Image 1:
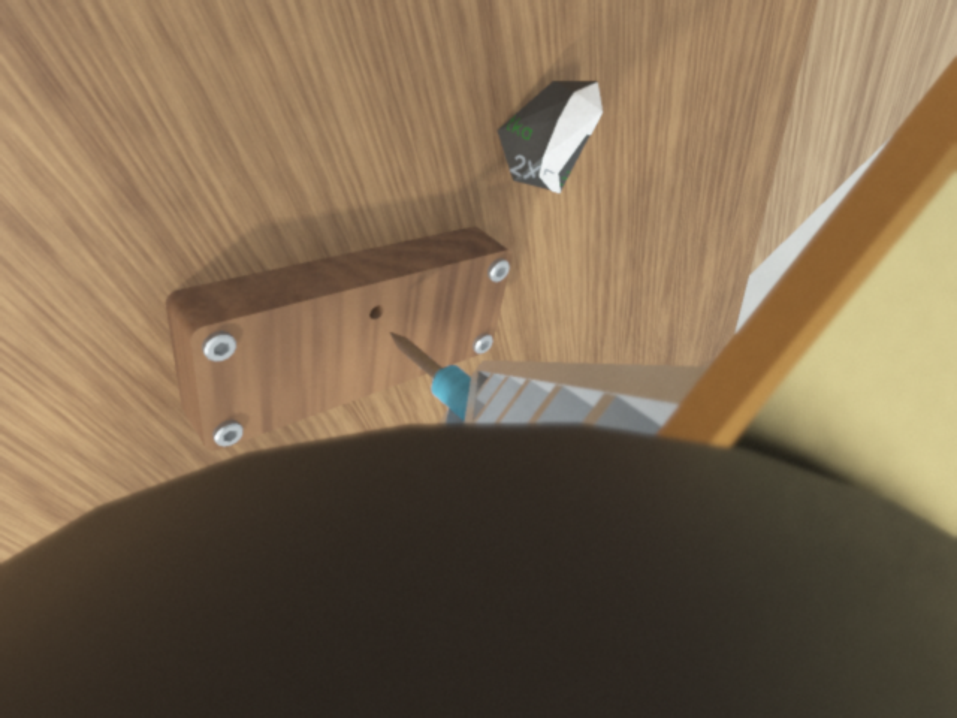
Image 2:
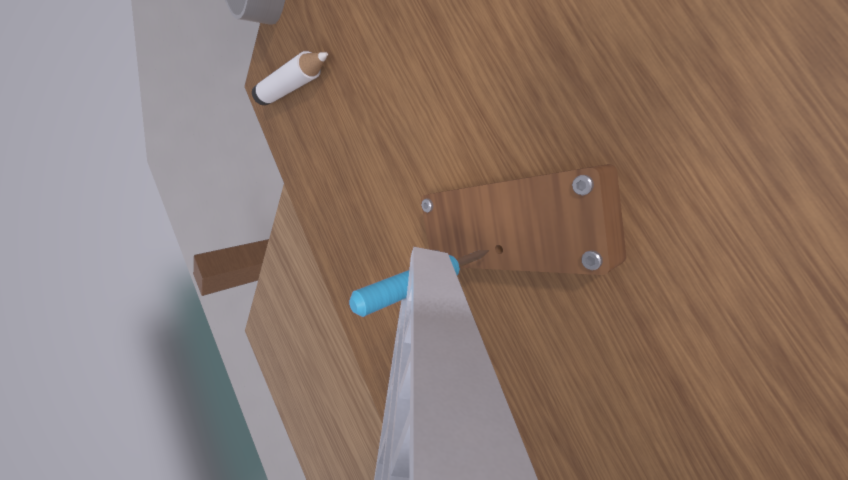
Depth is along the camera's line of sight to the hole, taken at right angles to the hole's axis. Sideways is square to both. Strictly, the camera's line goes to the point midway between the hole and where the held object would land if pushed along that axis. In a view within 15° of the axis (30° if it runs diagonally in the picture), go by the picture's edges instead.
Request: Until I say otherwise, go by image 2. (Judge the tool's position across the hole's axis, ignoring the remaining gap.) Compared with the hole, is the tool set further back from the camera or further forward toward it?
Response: Further forward
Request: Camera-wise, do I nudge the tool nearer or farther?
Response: farther
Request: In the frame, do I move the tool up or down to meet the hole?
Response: down
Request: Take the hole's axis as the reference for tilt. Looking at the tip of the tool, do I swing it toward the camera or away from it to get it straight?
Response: Away
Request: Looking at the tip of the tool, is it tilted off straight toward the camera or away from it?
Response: Toward
